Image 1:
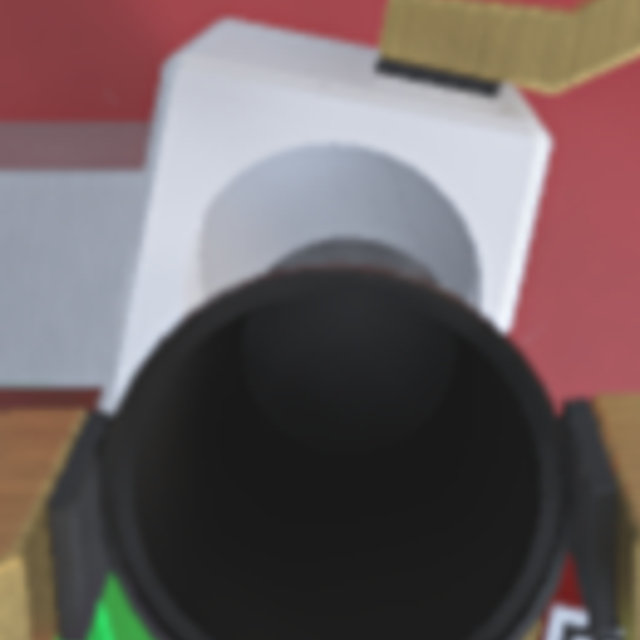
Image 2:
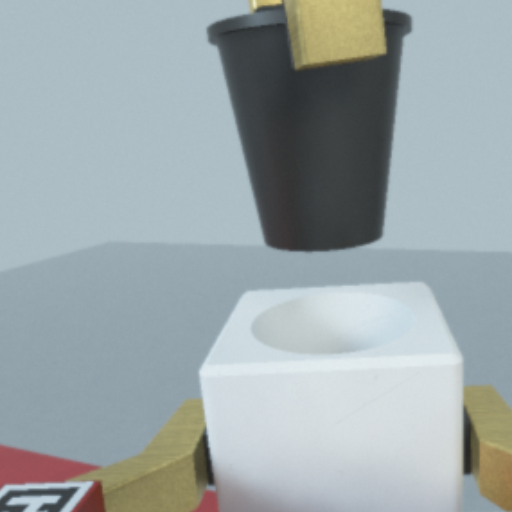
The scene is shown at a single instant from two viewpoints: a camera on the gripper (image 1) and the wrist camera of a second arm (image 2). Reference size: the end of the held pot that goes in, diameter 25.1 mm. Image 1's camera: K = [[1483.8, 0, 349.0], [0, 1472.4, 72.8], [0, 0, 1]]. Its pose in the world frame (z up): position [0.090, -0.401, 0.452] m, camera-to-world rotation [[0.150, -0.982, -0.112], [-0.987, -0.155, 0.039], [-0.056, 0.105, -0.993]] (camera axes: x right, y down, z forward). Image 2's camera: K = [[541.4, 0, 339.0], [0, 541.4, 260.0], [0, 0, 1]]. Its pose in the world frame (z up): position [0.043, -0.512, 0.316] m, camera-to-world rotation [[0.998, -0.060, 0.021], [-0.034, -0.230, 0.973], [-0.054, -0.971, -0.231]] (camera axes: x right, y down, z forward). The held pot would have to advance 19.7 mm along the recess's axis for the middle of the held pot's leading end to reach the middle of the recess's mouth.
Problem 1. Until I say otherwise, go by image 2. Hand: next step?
It's lined up and straight, so slide it straight in.
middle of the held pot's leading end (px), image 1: [348, 349]
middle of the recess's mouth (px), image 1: [331, 291]
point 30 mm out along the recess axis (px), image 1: [321, 368]
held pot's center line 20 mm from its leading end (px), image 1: [343, 411]
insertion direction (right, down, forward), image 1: [0.02, -0.12, 0.99]
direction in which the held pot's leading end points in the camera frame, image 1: [0.02, -0.11, 0.99]
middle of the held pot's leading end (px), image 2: [323, 237]
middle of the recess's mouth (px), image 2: [333, 319]
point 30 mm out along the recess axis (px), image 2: [324, 186]
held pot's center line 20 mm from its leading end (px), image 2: [317, 140]
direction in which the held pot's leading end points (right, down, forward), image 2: [0.06, 0.96, 0.26]
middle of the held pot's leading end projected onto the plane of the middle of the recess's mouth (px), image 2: [330, 323]
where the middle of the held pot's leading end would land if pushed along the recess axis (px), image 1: [352, 300]
